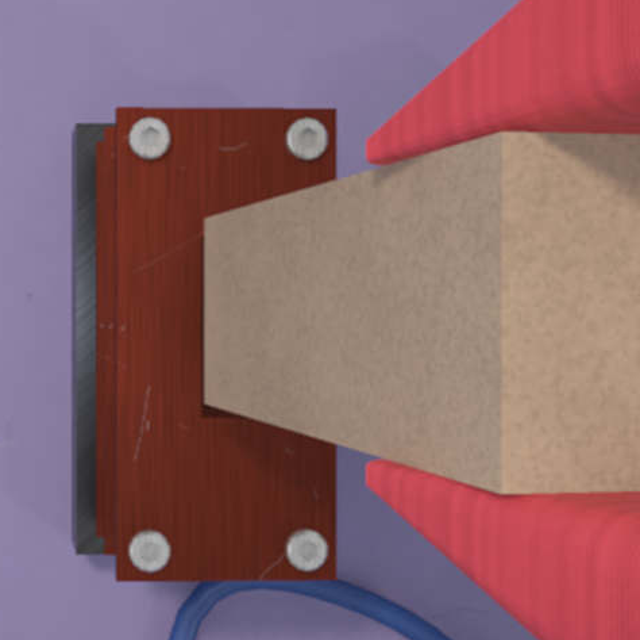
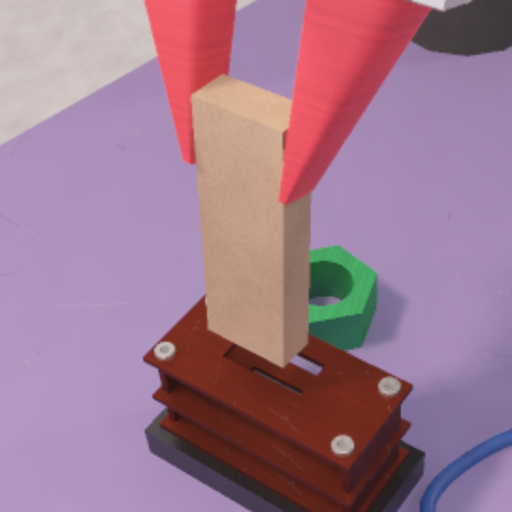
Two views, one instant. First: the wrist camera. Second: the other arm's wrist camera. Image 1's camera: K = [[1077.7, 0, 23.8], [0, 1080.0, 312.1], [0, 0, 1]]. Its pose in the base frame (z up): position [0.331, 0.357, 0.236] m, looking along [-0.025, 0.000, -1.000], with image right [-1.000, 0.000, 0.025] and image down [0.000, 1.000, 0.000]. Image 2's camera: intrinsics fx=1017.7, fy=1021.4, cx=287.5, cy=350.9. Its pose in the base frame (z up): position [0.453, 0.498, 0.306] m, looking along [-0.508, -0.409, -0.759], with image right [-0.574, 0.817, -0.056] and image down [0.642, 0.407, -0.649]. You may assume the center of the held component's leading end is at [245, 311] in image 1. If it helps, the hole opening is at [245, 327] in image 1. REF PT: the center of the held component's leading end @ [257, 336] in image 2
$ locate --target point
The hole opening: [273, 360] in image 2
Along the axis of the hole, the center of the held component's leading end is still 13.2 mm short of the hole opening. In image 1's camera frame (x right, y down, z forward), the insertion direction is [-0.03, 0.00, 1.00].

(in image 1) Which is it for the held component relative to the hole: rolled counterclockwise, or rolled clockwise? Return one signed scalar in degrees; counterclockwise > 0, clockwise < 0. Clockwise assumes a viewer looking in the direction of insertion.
0.0
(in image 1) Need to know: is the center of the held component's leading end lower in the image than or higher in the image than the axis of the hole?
higher
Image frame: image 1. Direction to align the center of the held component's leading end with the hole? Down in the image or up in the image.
down
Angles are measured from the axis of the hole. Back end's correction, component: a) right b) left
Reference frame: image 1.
b
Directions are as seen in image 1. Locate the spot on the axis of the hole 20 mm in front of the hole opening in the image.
[275, 329]
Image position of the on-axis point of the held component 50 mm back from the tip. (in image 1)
[389, 311]
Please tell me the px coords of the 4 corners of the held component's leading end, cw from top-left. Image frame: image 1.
[204, 218], [286, 219], [286, 402], [204, 403]
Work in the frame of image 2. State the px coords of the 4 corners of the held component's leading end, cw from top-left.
[208, 329], [233, 306], [307, 342], [283, 367]
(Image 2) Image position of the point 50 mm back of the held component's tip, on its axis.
[254, 208]
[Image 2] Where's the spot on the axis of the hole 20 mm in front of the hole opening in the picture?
[269, 319]
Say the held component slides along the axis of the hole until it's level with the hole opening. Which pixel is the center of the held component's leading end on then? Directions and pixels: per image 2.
[261, 362]
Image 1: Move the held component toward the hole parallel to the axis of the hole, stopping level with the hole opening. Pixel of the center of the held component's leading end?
[227, 311]
